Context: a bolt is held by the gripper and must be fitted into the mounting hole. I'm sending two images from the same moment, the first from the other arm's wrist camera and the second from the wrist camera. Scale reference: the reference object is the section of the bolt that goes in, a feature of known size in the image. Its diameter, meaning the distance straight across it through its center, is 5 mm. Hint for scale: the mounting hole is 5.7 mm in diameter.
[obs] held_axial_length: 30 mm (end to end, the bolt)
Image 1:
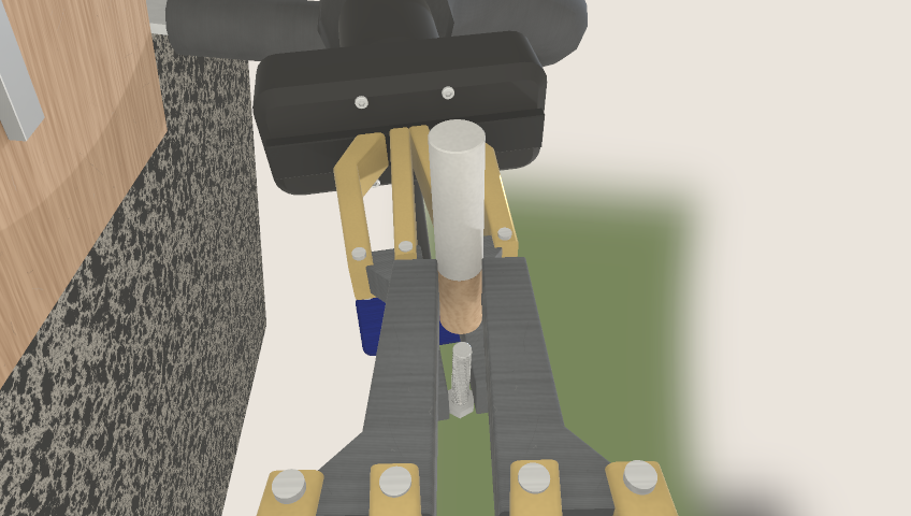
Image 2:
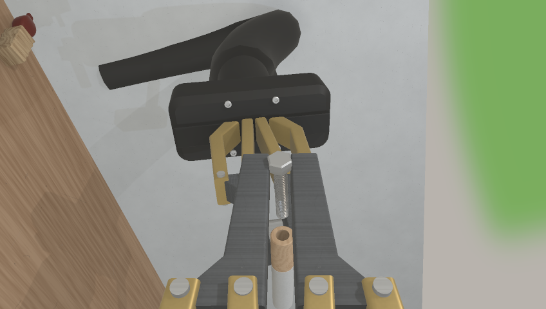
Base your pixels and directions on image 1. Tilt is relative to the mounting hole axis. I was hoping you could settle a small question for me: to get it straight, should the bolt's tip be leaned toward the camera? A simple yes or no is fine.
No
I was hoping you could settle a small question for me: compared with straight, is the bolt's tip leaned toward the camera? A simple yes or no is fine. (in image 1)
Yes
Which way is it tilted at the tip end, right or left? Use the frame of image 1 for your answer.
right
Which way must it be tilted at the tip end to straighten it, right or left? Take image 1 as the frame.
left
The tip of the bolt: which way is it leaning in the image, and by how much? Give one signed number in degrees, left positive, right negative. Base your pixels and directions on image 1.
-2°
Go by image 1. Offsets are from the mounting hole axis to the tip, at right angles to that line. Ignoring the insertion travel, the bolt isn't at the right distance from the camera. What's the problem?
It's too close to the camera.
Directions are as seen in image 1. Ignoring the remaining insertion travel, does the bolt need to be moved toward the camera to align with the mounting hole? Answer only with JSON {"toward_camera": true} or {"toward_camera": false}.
{"toward_camera": false}
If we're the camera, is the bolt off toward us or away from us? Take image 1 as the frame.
toward us
